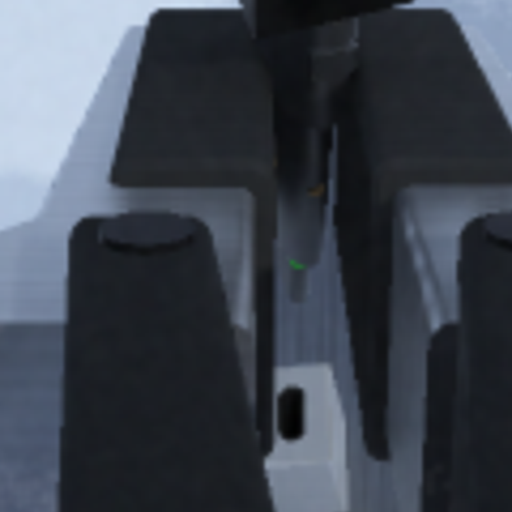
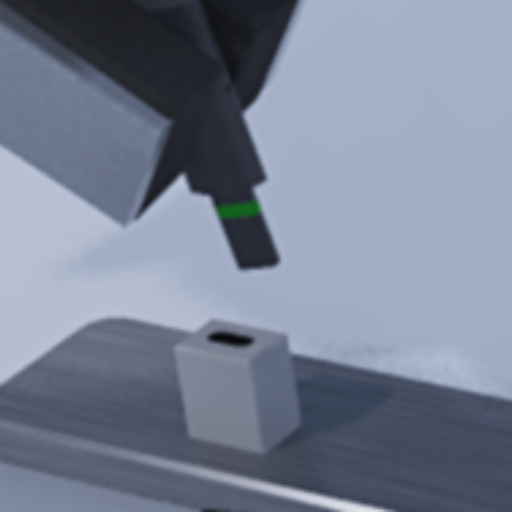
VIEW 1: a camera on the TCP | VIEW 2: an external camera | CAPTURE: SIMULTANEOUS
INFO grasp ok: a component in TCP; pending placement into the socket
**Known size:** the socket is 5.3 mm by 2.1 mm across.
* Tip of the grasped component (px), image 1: (292, 280)
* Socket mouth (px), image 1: (291, 413)
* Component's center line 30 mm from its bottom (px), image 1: (301, 88)
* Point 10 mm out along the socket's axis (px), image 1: (274, 358)
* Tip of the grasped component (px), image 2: (259, 264)
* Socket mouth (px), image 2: (230, 339)
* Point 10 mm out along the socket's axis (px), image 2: (217, 257)
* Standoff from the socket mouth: 11 mm
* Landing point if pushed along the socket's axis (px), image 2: (274, 358)
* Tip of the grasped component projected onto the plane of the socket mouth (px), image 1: (310, 345)

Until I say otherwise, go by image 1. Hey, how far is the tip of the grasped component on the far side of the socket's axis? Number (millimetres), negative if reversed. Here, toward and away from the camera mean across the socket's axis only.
7

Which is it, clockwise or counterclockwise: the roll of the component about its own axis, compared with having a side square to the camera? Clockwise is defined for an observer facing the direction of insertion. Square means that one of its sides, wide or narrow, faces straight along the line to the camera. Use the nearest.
Counterclockwise

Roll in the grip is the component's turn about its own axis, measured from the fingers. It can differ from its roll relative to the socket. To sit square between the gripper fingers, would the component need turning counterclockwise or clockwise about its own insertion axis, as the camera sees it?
Clockwise

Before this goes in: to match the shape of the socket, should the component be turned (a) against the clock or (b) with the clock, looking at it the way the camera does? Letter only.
b

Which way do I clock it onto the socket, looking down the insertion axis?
Clockwise

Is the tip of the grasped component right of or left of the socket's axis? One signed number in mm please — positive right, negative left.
3

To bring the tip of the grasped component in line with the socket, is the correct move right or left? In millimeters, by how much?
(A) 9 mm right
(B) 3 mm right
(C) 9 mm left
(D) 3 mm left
D

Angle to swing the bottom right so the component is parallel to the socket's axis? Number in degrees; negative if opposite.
8

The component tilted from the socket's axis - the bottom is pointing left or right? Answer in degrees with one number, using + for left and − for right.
8

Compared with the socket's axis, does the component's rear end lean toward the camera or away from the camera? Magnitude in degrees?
Toward, 8°

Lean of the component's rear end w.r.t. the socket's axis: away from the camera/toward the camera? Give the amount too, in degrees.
Toward, 8°

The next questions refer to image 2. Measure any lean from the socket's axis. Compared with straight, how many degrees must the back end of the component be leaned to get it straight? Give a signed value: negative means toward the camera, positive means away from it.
+4°
